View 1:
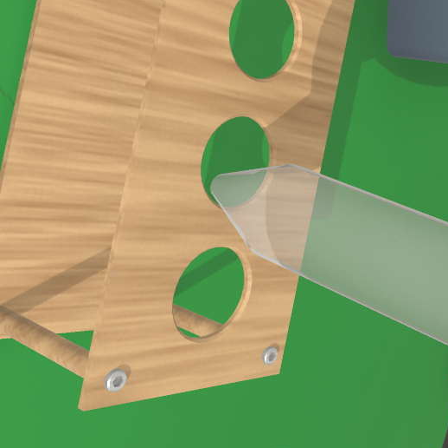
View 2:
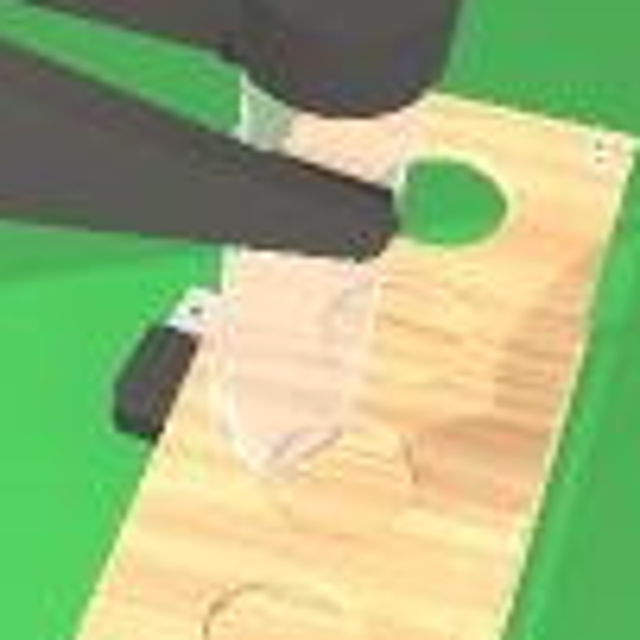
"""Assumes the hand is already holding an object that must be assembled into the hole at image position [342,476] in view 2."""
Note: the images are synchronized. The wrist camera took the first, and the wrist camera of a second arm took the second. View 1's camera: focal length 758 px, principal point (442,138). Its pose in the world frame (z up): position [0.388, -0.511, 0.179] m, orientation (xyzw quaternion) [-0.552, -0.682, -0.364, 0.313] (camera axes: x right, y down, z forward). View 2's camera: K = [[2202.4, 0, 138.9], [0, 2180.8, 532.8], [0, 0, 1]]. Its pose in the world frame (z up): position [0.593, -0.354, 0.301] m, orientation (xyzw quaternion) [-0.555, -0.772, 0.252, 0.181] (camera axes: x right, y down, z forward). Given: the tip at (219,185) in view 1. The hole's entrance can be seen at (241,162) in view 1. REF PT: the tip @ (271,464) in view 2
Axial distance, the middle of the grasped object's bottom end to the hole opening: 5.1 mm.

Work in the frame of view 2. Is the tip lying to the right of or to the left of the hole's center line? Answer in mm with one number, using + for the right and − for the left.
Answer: -10.3
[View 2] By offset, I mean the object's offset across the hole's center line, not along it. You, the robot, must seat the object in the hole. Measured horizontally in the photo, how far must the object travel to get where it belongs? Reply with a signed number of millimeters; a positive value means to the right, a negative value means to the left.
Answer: +10.3 mm
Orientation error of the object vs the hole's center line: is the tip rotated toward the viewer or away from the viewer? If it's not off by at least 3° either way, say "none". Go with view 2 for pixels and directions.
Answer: away
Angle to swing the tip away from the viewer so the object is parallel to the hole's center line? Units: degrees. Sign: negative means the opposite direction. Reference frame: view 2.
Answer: -7
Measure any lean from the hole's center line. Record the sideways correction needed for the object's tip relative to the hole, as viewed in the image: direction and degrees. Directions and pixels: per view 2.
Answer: Right, 3°
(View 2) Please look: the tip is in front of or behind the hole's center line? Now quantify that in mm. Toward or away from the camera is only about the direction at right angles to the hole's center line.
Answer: in front, 2.9 mm
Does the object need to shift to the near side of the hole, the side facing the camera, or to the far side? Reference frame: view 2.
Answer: far
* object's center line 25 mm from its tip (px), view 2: (286,368)
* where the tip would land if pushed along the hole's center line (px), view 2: (269,485)
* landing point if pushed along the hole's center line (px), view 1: (203,180)
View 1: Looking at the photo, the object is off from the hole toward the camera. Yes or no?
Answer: Yes
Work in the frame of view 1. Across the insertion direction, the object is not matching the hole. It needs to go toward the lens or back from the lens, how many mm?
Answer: Back from the lens, 9.0 mm.
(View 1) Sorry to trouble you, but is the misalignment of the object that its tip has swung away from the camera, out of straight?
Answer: No
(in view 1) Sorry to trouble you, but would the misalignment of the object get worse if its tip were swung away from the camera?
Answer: No
